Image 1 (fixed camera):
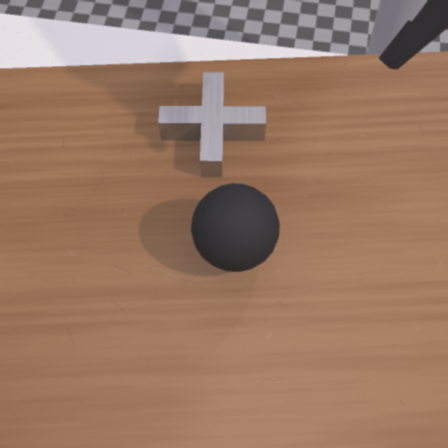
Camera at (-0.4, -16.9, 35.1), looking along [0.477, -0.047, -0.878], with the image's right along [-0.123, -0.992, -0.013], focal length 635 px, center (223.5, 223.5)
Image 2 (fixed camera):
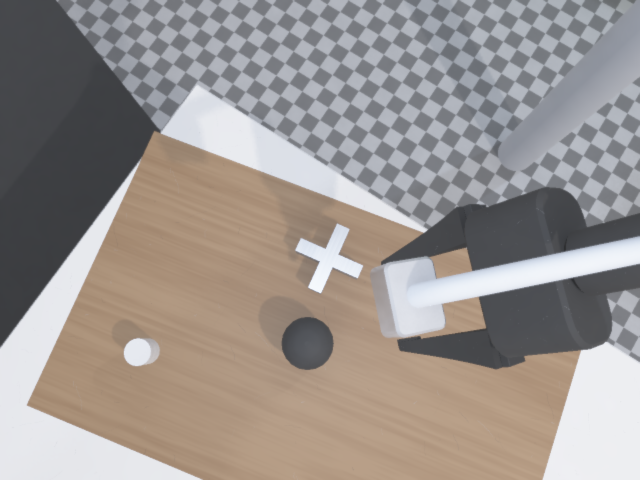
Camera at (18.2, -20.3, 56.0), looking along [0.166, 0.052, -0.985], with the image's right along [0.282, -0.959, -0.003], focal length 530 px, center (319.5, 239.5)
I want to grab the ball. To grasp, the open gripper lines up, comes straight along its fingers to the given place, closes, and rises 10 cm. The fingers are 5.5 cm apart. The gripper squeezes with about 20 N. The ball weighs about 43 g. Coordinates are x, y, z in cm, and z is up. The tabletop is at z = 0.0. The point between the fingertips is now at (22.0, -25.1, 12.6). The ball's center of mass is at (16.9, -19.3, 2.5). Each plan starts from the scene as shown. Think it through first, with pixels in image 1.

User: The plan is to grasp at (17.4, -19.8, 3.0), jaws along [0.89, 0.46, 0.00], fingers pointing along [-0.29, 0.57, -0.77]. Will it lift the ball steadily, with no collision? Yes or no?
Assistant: Open fingertips: (217, 181) and (272, 249)
Their height above the table: 3.0 cm
Way in: clear.
The fingers overlap it by 1.7 cm from their tips.
Width at the pads: 4.7 cm
Once gripped, the pads press on it about 20° from head-on.
Weight: about 43 g
Center of mass: (235, 227)
The pads can hold that.
Answer: Yes

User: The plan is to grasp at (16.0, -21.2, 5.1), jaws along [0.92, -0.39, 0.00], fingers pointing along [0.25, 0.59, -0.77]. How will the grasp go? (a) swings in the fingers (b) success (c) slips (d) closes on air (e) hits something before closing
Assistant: Open fingertips: (260, 259) and (284, 174)
Their height above the table: 5.1 cm
Way in: clear.
Between the pads: nothing. They close 0.8 cm short of it.
Answer: d

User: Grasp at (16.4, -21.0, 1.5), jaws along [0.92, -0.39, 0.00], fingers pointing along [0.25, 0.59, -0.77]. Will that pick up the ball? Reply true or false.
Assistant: Open fingertips: (252, 280) and (275, 201)
Their height above the table: 1.5 cm
Way in: clear.
The fingers overlap it by 1.6 cm from their tips.
They only catch its edge, so the first finger pushes it aside.
Answer: false

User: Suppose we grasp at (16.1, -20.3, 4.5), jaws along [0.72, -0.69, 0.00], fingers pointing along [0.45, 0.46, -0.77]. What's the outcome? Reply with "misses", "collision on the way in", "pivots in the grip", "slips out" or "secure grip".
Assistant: Open fingertips: (226, 257) and (284, 186)
Their height above the table: 4.5 cm
Way in: clear.
The fingers overlap it by 0.2 cm from their tips.
They meet a corner or a slope.
That's too steep for friction to hold.
Answer: slips out

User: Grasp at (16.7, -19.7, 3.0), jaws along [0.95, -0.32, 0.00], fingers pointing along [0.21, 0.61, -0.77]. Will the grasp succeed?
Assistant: Open fingertips: (233, 269) and (251, 186)
Their height above the table: 3.0 cm
Way in: clear.
The fingers overlap it by 2.0 cm from their tips.
Width at the pads: 4.8 cm
Once gripped, the pads press on it about 15° from head-on.
Weight: about 43 g
Center of mass: (235, 227)
The pads can hold that.
Answer: Yes.
